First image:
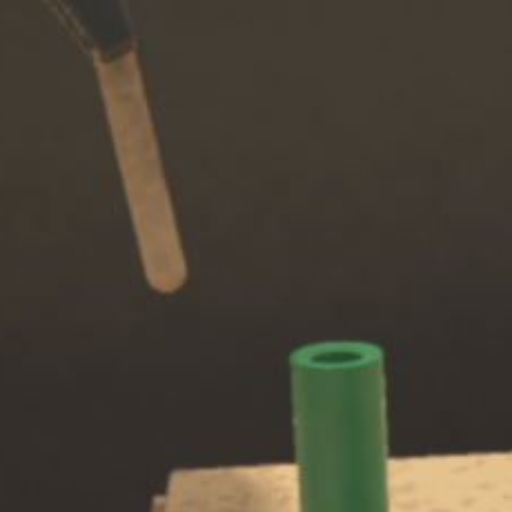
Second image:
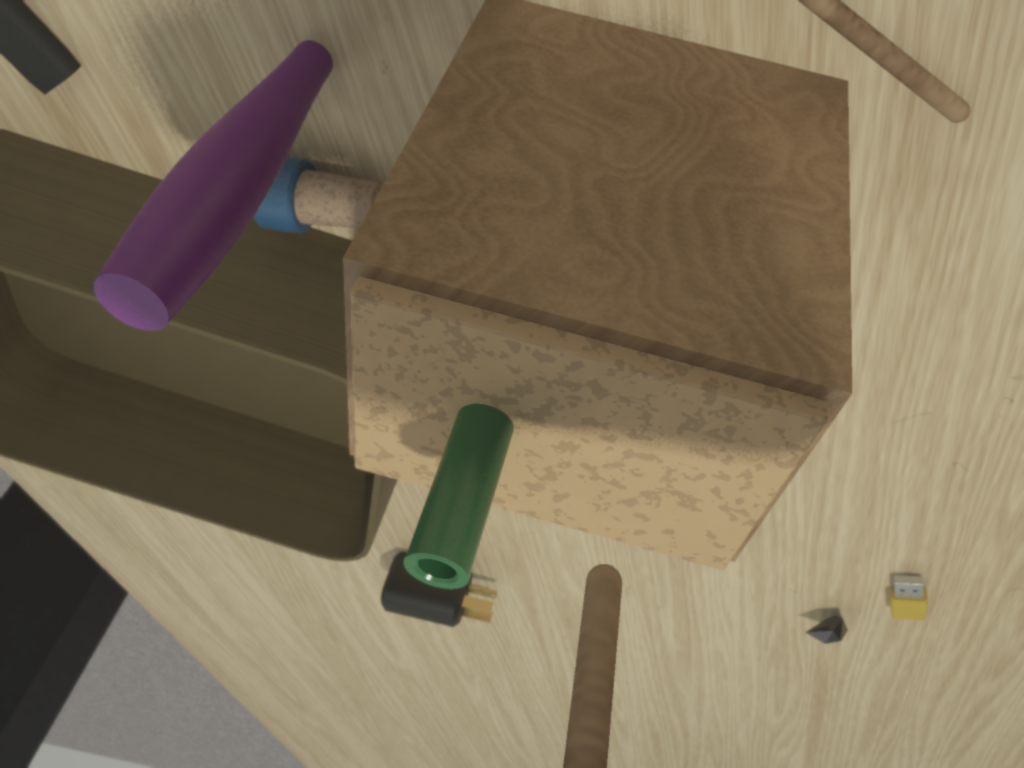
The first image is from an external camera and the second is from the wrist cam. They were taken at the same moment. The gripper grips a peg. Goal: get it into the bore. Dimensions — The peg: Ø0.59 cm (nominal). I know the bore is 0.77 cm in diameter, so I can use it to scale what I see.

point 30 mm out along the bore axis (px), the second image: [384, 727]
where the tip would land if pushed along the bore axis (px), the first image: [171, 311]
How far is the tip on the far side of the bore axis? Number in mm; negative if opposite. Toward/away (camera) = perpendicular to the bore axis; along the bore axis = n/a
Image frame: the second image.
-24
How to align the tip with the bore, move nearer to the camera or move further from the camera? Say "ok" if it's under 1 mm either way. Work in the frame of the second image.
further
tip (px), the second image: [605, 568]
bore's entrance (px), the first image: [336, 354]
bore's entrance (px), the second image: [436, 571]
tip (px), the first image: [170, 290]
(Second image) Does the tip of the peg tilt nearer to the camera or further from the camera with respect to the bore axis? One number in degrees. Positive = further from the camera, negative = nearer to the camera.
+10
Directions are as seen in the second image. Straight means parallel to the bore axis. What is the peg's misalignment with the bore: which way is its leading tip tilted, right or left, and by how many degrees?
Left, 3 degrees
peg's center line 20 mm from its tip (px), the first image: [139, 161]
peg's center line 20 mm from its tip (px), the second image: [594, 677]
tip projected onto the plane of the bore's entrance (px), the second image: [608, 551]
